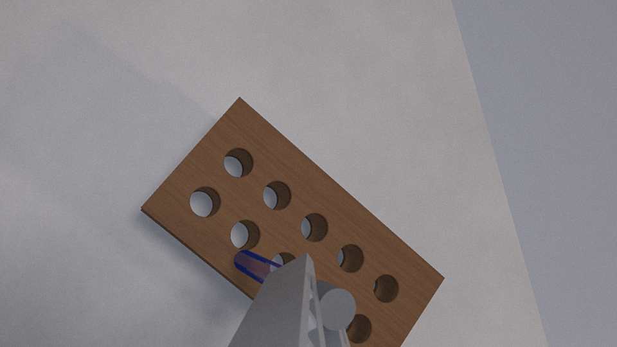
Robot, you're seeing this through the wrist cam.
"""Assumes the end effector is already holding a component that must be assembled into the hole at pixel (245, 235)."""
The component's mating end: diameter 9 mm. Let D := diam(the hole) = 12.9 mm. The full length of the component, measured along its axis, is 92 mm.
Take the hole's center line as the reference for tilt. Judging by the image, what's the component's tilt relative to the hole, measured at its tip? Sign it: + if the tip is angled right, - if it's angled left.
-4°

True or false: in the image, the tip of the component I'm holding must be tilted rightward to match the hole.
True

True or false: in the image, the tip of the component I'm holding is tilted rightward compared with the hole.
False

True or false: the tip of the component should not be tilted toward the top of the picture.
True

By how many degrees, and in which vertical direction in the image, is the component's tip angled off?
6° up

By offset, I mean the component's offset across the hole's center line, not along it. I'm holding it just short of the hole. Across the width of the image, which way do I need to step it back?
To the right.

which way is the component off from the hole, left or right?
left

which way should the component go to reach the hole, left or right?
right

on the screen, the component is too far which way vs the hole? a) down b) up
a

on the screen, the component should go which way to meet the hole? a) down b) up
b

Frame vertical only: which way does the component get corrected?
Toward the top
